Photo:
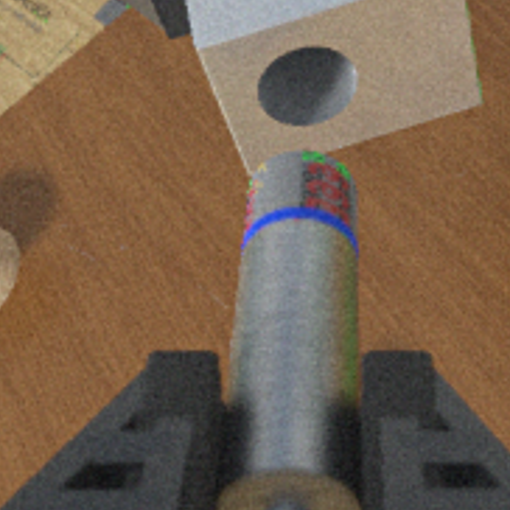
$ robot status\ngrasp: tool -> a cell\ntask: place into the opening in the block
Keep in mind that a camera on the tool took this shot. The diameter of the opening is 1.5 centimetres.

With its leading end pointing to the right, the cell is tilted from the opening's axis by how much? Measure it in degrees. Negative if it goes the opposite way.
10.4
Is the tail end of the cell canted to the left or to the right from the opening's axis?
Left
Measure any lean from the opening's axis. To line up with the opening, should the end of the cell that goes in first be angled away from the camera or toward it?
toward
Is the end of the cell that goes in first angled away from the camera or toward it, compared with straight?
away
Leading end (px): [303, 192]
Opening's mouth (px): [307, 87]
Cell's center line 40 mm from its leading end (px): [291, 432]
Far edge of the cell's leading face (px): [313, 232]
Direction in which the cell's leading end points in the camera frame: [-0.02, -0.62, 0.78]
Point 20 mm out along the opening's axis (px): [335, 181]
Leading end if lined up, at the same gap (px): [336, 187]
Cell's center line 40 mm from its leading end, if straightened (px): [370, 452]
